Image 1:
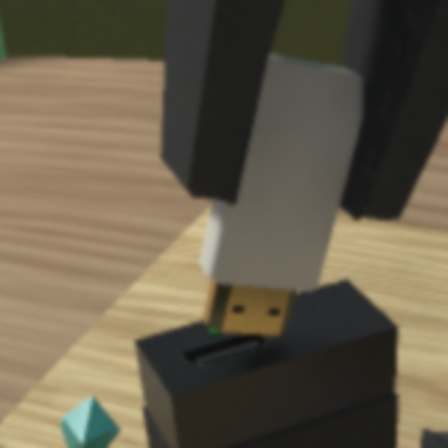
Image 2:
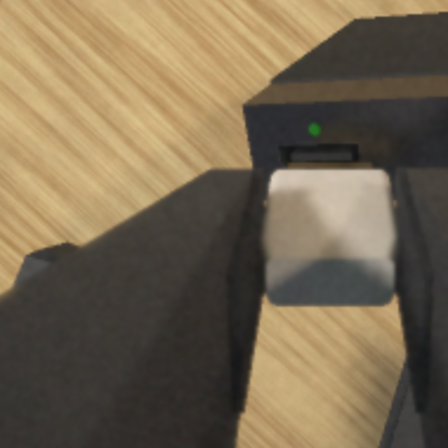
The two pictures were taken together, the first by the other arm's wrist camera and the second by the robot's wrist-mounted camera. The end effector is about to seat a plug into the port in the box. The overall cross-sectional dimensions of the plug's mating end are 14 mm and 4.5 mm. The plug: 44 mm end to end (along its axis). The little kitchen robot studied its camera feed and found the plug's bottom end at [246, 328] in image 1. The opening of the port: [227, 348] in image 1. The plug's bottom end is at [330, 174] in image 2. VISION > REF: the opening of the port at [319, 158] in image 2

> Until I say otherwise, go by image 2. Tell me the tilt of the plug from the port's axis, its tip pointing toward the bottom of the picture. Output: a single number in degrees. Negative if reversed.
+4
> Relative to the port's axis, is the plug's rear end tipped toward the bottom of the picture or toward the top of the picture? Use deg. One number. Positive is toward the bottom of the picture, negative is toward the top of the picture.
-4
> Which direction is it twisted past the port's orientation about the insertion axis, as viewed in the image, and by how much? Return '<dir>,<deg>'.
clockwise,7
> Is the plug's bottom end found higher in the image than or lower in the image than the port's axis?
lower
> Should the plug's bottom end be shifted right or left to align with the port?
left
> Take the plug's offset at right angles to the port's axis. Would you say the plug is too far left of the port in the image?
No
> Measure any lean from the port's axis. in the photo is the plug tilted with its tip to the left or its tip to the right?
left
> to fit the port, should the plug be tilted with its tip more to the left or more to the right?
right
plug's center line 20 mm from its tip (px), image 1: [273, 213]
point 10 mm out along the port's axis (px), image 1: [222, 296]
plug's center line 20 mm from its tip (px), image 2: [330, 215]
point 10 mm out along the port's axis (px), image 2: [300, 179]
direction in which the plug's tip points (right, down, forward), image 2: [0.00, -0.34, 0.94]
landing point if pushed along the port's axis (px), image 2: [336, 166]
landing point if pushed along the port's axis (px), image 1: [248, 347]
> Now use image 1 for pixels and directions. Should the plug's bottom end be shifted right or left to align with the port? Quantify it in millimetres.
3.4 mm left
